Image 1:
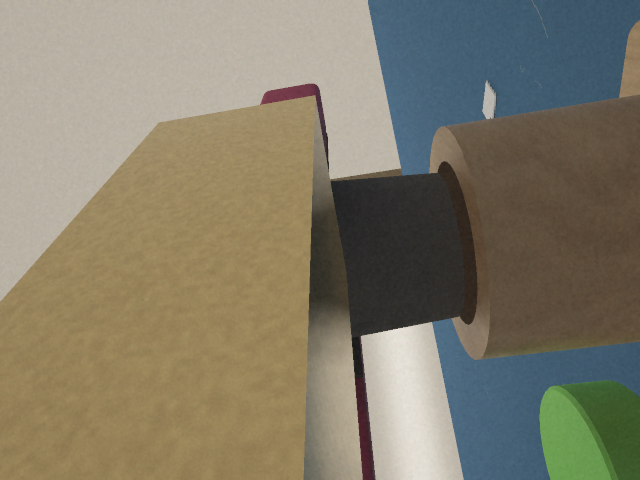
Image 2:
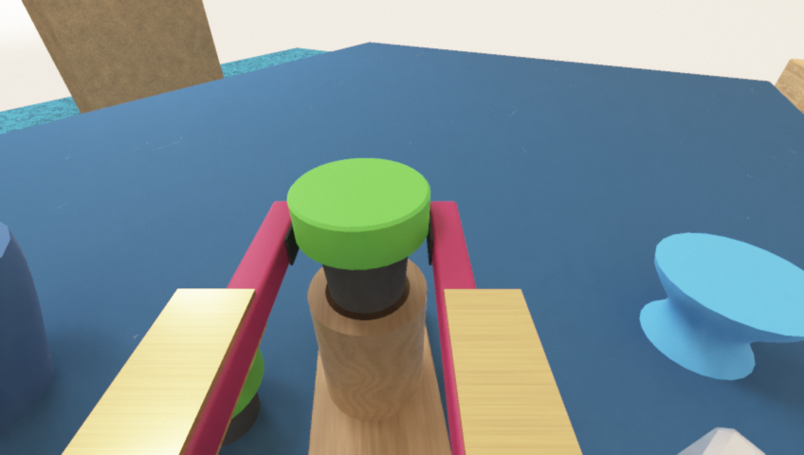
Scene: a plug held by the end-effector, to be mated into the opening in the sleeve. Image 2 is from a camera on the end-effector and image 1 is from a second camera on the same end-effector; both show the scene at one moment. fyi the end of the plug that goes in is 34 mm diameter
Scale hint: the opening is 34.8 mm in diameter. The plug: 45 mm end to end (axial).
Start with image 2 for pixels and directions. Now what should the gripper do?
It's lined up and straight, so slide it straight in.
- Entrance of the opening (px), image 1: [453, 242]
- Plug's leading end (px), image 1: [445, 244]
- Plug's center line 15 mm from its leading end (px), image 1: [375, 254]
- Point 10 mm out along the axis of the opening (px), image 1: [406, 249]
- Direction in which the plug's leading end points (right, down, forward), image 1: [0.99, -0.14, -0.10]
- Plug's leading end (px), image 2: [367, 284]
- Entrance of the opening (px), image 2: [367, 286]
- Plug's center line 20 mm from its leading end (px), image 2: [364, 246]
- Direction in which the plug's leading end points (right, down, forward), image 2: [0.00, 0.81, 0.59]
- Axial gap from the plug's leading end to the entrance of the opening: 1.7 mm
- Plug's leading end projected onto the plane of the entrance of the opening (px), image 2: [367, 287]
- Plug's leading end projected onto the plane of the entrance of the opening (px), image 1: [453, 243]
